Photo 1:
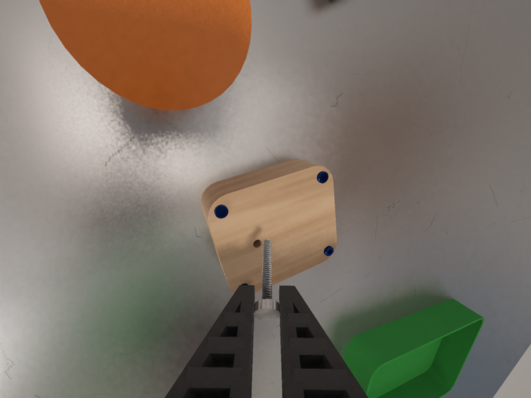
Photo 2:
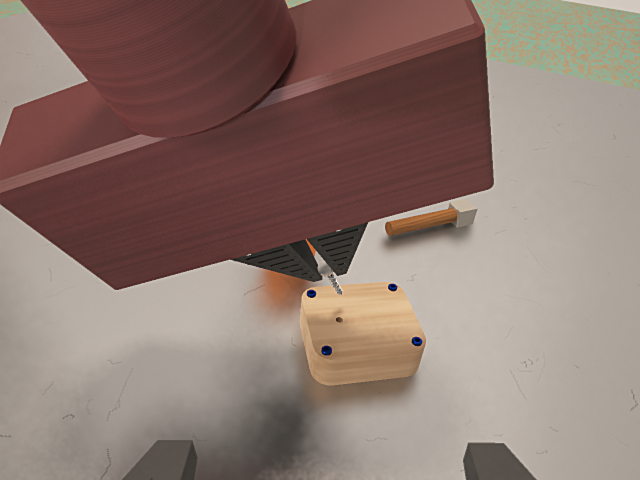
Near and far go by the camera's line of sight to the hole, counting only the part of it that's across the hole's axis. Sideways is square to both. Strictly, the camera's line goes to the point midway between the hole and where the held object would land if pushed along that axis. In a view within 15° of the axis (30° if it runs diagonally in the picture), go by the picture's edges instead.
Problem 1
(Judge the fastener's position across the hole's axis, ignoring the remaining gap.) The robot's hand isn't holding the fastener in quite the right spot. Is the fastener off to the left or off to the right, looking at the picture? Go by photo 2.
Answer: It's off to the left.

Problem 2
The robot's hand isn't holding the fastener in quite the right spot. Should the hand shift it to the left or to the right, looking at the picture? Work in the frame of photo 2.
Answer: It should shift it to the right.

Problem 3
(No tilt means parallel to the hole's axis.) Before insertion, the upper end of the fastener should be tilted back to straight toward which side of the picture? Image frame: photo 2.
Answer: Right

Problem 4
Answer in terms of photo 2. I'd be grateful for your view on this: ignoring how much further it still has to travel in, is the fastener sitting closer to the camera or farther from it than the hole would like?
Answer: farther

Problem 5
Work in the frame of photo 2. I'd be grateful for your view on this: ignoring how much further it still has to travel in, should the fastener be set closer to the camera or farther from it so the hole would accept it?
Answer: closer

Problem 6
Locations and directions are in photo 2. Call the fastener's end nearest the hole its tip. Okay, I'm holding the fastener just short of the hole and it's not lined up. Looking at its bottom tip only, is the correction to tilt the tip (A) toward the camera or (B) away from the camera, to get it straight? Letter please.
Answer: A

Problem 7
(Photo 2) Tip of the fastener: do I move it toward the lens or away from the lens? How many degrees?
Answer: Toward the lens, 22°
